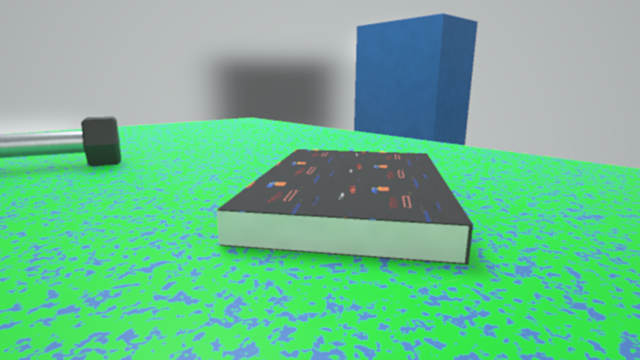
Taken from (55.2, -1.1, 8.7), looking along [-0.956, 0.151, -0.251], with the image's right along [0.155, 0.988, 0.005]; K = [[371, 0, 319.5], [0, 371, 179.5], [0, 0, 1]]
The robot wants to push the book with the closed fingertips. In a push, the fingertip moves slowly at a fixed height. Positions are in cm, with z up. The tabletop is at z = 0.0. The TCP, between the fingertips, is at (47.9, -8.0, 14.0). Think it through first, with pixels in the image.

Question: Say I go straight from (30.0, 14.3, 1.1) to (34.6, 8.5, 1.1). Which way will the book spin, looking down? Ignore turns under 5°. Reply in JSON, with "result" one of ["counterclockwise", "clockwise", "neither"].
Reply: Center of mass: (352, 186)
Path: (467, 187) to (420, 210)
Looking along the push, its line passes 6.5 cm left of the center of mass.
Pushing on the left turns it clockwise.
Answer: {"result": "clockwise"}
